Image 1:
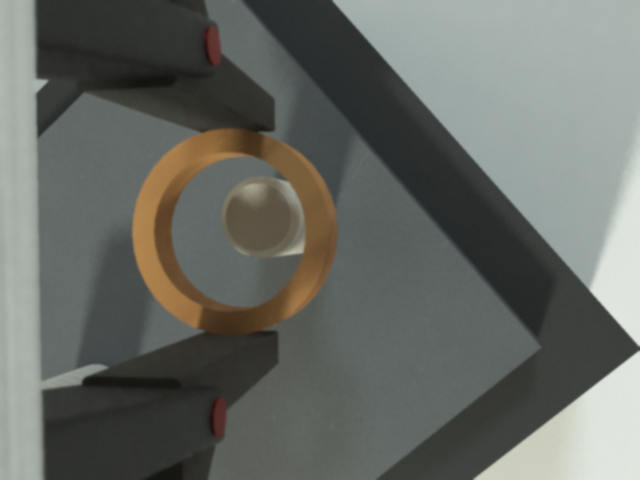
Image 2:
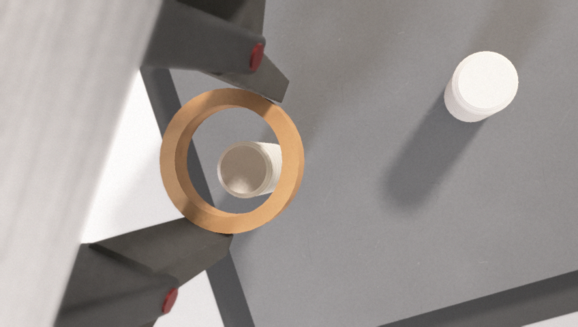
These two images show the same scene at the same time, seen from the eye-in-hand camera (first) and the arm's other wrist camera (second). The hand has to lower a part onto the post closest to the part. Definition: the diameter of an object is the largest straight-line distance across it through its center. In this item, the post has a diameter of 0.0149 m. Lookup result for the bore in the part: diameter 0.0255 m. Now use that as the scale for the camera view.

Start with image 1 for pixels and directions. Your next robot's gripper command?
It's lined up and straight, so push it straight on.
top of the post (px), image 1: (258, 217)
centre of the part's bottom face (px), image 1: (242, 231)
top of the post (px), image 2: (243, 169)
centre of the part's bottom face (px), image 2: (236, 160)
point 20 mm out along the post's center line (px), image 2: (216, 171)
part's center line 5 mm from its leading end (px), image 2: (230, 160)
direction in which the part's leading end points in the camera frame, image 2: [0.20, -0.02, 0.98]
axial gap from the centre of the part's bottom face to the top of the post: 8.9 mm
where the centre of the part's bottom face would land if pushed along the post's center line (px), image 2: (247, 160)
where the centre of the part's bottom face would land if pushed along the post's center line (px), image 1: (257, 231)
